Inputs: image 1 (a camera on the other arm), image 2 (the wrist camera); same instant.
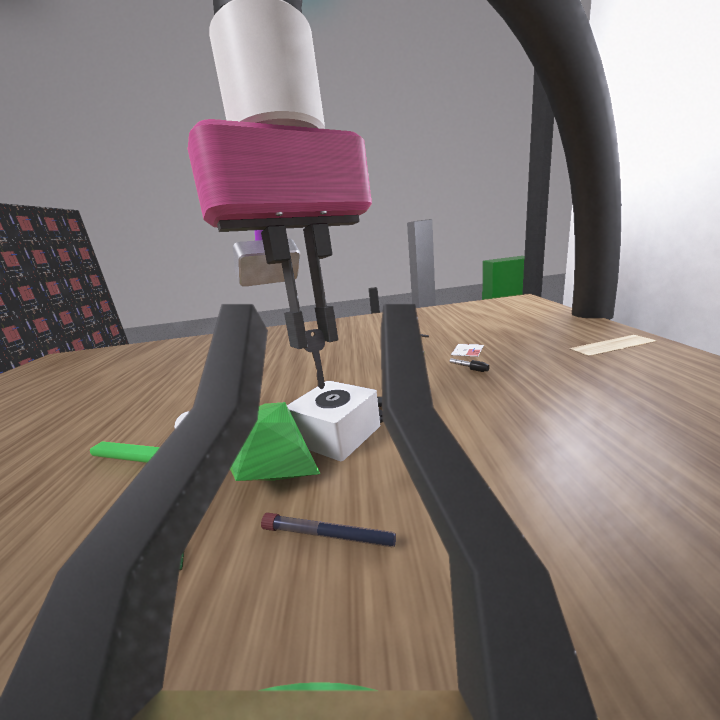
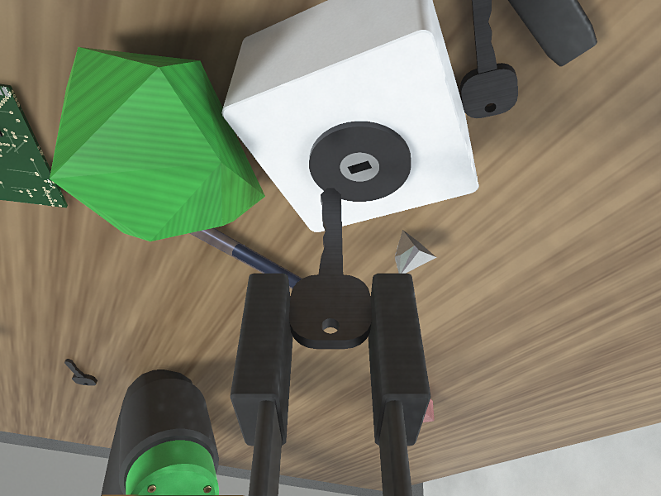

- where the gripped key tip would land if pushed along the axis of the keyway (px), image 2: (332, 165)
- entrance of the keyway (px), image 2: (359, 167)

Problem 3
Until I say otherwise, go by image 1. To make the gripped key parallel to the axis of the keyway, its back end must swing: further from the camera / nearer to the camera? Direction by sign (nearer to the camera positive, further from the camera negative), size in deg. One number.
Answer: +8

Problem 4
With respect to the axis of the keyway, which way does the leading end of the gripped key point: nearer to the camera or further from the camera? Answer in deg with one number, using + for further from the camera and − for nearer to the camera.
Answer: -8
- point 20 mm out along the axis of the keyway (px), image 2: (358, 216)
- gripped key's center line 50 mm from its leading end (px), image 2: (330, 334)
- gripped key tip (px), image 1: (321, 389)
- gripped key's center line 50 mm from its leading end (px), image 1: (312, 332)
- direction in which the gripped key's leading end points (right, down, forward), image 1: [0.14, 0.97, 0.22]
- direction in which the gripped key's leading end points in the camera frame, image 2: [0.00, -0.72, 0.69]
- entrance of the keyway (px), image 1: (332, 397)
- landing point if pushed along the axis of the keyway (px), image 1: (323, 400)

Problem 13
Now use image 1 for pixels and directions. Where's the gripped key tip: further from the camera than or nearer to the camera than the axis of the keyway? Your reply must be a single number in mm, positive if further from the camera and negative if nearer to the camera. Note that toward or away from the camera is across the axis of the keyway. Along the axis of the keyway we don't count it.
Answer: -2

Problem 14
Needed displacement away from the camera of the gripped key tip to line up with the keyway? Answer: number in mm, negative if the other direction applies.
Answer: +2
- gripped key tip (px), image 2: (330, 191)
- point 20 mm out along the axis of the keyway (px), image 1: (329, 377)

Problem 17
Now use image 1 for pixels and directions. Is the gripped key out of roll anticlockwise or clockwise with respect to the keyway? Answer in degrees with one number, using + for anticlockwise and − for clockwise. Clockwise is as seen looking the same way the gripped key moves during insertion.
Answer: -25

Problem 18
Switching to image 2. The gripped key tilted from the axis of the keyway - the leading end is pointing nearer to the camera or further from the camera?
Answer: further

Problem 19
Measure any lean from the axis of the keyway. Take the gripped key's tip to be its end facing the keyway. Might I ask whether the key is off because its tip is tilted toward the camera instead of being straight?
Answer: No

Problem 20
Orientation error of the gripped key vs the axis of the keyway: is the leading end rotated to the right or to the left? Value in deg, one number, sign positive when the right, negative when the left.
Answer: -3
